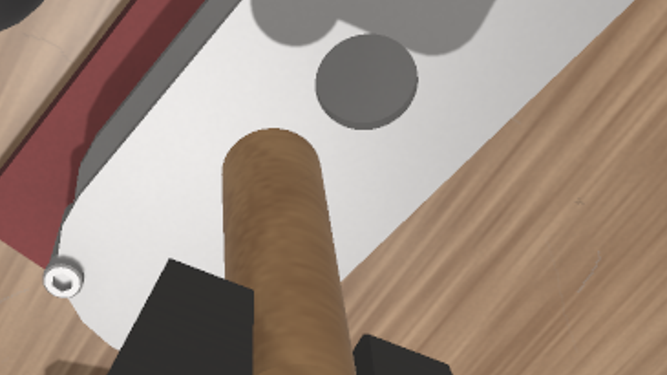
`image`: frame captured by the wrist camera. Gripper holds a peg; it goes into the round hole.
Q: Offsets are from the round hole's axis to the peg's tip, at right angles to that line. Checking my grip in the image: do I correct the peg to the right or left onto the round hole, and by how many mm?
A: Right, 11.5 mm

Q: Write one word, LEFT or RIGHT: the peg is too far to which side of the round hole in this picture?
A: LEFT

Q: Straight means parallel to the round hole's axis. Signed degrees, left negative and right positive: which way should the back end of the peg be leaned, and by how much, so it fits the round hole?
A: -3°

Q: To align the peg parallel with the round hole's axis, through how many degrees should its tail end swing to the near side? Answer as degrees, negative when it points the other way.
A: 2

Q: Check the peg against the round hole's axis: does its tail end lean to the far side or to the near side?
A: far side

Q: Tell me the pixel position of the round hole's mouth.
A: [366, 83]

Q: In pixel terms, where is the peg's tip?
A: [271, 173]

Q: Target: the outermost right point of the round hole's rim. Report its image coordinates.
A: [418, 78]

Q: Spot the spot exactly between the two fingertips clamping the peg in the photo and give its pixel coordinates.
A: [288, 343]

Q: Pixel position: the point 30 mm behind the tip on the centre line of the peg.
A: [287, 339]

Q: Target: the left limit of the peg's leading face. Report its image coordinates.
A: [221, 178]

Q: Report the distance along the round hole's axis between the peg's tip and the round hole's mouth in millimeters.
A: 23.5 mm

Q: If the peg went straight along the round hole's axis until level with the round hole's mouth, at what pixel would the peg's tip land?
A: [272, 84]
